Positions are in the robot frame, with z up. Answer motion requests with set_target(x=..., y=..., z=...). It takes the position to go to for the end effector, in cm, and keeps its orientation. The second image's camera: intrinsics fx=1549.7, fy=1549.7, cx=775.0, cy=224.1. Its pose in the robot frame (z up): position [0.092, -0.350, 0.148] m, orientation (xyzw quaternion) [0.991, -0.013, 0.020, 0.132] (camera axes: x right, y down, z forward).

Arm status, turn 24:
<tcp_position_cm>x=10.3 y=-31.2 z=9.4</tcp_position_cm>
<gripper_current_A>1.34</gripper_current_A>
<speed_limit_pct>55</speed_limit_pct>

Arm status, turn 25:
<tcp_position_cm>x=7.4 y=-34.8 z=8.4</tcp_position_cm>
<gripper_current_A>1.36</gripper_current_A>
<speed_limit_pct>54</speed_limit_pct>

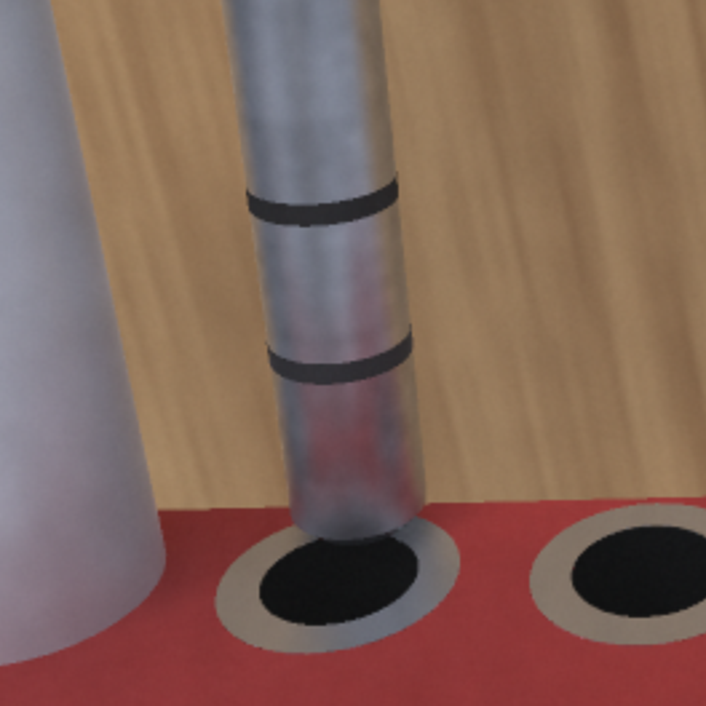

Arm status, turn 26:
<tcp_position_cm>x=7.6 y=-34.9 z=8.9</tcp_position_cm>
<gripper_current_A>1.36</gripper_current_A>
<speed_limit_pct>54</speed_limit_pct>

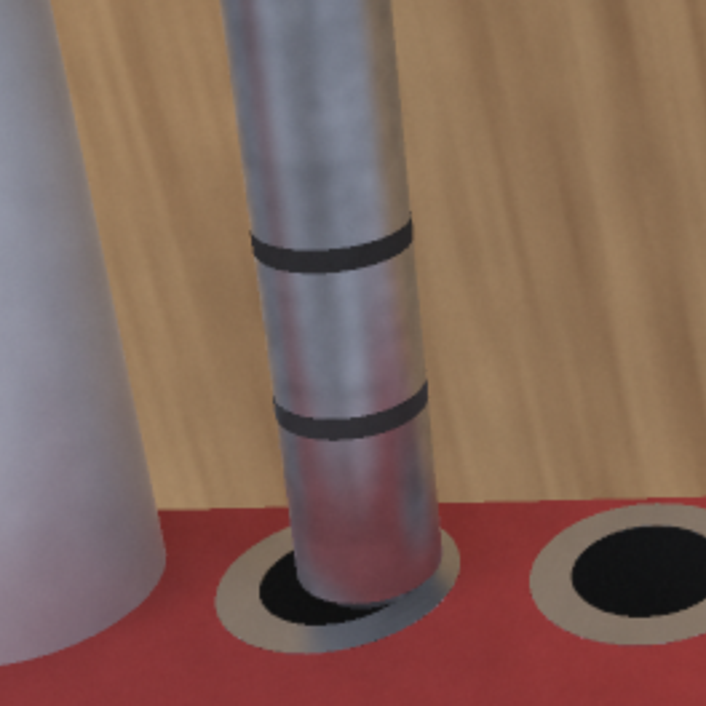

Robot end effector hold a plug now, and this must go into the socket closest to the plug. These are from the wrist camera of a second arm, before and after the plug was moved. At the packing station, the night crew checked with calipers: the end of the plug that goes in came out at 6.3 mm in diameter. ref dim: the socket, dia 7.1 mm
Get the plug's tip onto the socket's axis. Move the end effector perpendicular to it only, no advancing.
set_target(x=7.4, y=-34.9, z=8.9)
